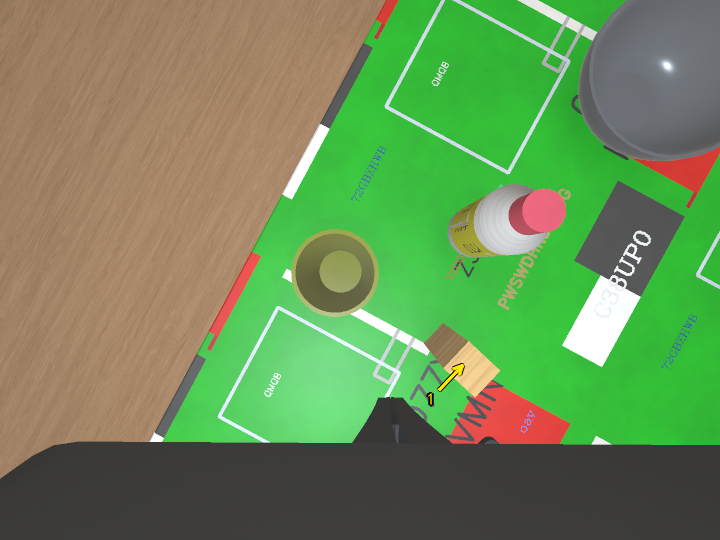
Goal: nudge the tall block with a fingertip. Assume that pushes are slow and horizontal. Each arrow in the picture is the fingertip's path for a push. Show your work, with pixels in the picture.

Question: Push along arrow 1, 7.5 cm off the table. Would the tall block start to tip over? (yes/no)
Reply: Center of mass: (456, 355)
Path: (439, 389) to (462, 365)
The push is 7.5 cm up, and the edge of the base is 1.5 cm past the center of mass.
Tipping takes table friction over about 0.2, and most tables have more.
Answer: yes
